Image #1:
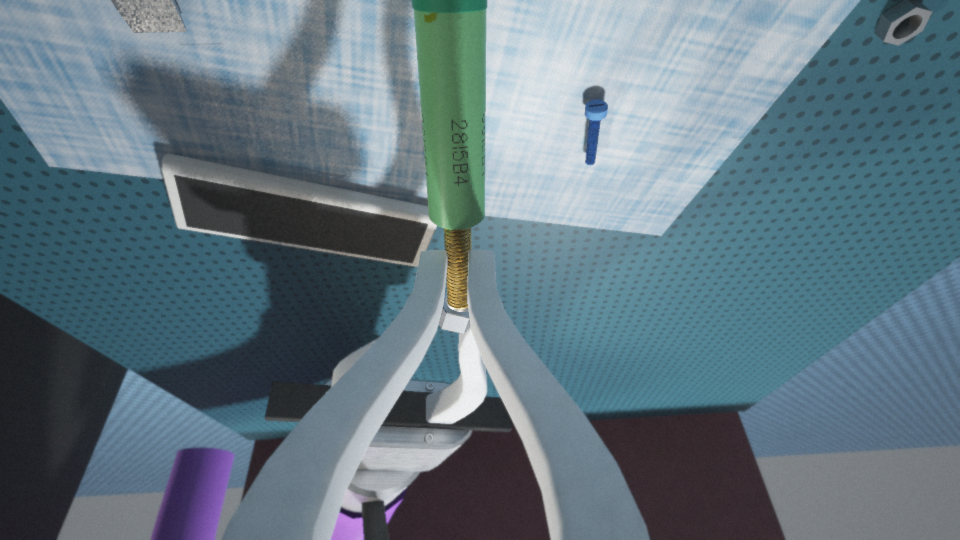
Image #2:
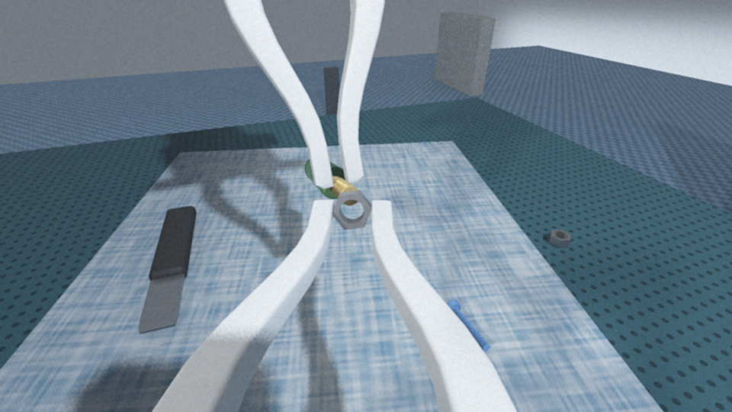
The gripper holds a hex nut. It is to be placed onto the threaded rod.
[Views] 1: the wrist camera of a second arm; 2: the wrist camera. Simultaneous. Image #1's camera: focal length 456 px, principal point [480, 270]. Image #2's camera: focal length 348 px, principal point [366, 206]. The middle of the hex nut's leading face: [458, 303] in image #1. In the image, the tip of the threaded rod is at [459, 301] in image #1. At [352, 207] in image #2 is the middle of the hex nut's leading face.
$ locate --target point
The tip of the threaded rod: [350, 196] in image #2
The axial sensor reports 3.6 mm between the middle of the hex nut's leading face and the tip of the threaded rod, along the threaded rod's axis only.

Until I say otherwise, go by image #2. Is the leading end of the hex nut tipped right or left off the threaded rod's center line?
right
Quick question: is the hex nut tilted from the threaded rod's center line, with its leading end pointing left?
no
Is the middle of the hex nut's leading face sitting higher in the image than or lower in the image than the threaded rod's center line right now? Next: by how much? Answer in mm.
lower, 3.7 mm
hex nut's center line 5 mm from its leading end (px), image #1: [454, 314]
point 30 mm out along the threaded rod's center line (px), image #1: [462, 366]
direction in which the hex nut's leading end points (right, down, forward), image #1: [0.28, -0.81, -0.52]
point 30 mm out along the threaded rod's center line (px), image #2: [373, 215]
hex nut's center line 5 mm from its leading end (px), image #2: [351, 210]
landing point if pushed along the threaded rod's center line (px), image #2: [350, 205]
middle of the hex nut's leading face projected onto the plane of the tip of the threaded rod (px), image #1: [458, 294]
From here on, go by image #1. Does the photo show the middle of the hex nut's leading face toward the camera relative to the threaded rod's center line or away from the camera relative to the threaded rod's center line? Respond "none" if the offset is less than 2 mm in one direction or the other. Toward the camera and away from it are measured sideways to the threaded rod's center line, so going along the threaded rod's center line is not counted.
away
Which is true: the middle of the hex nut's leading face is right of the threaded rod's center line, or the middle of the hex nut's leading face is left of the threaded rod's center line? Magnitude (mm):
left, 0.4 mm
